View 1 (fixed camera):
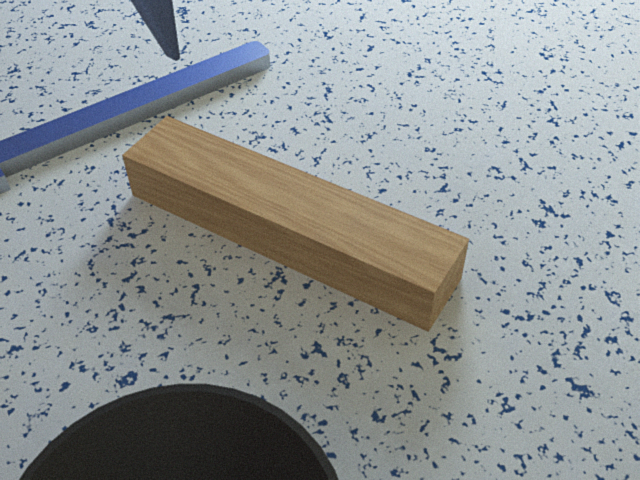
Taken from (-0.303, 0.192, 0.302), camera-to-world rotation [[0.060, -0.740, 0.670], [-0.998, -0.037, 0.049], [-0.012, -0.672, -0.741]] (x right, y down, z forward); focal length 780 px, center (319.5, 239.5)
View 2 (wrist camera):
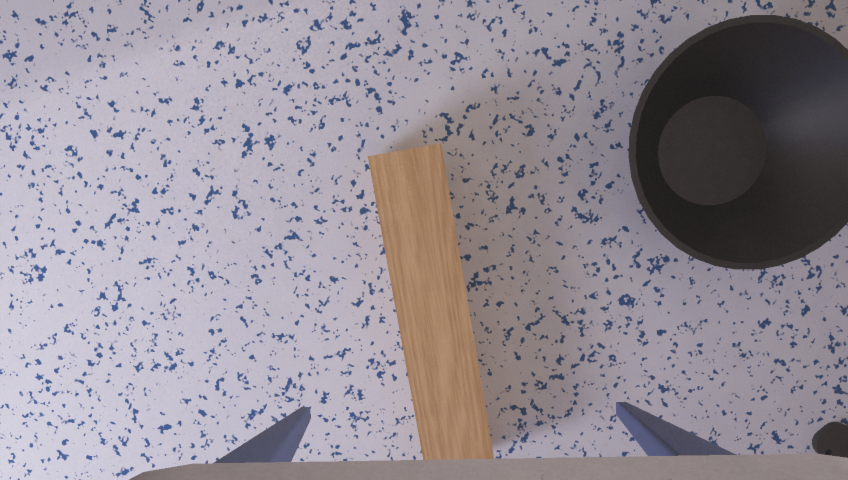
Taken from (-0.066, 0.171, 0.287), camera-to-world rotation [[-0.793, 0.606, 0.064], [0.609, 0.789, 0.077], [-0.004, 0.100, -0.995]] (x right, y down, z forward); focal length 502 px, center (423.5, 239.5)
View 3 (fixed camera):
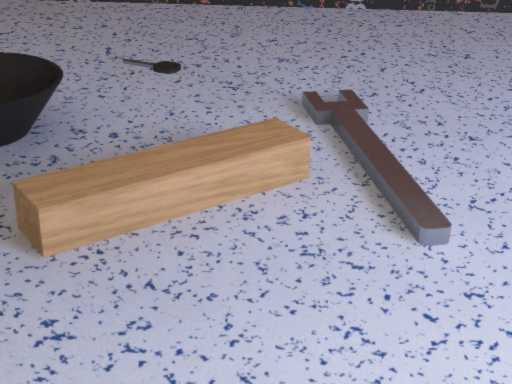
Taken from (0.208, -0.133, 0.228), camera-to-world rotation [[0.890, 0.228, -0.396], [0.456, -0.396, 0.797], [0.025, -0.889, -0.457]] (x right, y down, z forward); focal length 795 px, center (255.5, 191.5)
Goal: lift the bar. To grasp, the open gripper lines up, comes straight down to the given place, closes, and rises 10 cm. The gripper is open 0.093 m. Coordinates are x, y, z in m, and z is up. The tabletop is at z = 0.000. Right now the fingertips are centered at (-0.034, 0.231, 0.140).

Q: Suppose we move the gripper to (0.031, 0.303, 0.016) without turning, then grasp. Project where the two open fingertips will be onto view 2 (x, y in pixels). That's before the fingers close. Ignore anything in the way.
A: (351, 479) and (514, 476)

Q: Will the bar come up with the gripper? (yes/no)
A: no

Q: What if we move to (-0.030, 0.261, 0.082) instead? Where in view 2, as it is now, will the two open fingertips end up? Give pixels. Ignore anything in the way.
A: (378, 411) and (597, 407)
